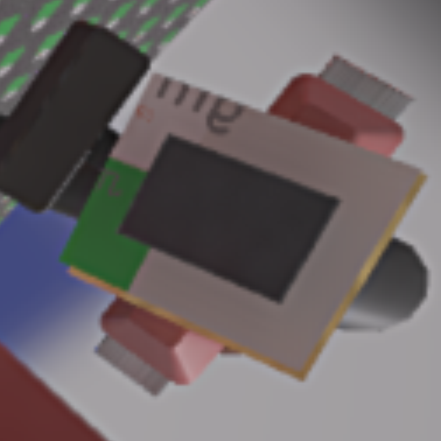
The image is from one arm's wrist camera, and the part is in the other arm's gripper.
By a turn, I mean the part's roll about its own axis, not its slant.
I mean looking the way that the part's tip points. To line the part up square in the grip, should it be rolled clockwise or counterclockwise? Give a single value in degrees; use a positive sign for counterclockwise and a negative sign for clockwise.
11

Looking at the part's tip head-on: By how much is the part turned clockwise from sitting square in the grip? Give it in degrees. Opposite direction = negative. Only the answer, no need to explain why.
-11
